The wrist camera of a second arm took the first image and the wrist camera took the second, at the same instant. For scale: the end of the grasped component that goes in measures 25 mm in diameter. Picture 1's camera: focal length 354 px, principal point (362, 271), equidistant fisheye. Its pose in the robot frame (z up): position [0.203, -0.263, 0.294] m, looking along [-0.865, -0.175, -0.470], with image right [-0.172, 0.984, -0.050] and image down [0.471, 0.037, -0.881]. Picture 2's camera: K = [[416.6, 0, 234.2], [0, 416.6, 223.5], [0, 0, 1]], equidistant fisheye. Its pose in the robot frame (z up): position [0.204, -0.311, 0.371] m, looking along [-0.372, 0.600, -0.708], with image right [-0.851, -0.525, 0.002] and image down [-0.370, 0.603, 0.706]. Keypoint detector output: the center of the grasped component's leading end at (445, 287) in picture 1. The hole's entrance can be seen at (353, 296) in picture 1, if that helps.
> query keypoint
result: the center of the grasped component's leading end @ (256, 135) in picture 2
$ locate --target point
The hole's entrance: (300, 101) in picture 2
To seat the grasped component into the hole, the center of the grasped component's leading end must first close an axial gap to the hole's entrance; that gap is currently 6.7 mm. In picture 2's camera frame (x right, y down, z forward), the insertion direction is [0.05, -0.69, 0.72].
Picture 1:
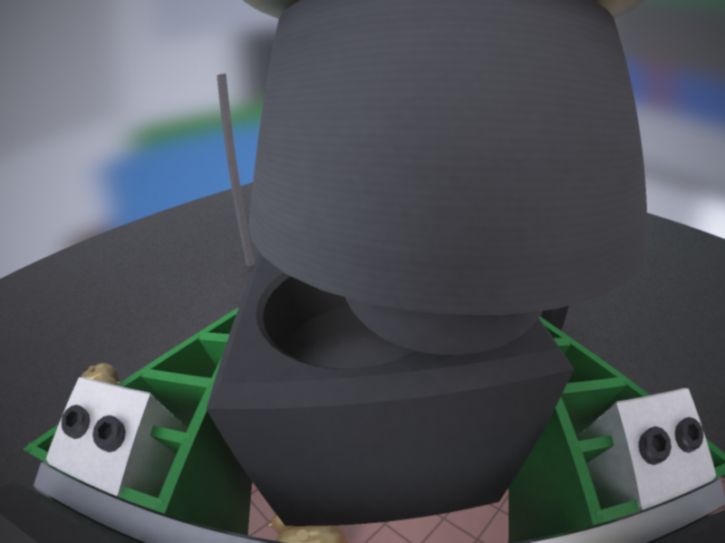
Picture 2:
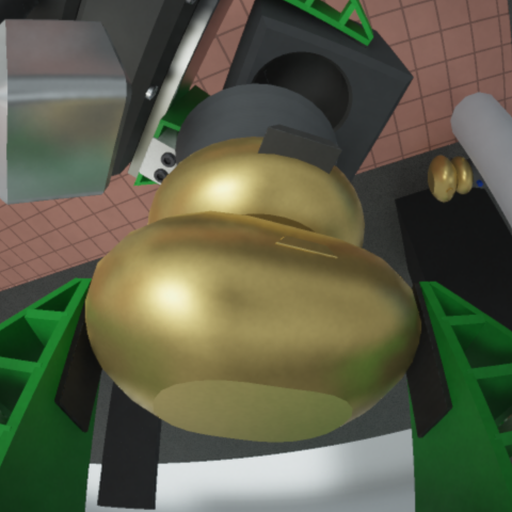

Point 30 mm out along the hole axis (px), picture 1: (337, 90)
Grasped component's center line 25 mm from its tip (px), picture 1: (449, 73)
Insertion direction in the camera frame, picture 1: [0.06, 0.85, 0.52]
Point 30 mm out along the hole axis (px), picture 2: (311, 160)
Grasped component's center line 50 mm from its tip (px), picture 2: (255, 269)
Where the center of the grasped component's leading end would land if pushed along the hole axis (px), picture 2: (256, 123)
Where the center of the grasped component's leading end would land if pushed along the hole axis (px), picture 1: (441, 328)
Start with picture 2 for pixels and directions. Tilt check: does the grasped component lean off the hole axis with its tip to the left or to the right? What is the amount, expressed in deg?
0°
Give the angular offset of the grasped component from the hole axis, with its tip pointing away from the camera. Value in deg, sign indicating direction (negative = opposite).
1
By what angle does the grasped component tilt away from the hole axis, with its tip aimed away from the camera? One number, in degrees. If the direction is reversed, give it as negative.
1
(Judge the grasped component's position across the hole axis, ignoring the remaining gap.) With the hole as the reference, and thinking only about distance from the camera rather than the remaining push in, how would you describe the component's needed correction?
Closer to the camera
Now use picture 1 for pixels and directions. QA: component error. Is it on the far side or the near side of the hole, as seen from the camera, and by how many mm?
Near side, 8 mm
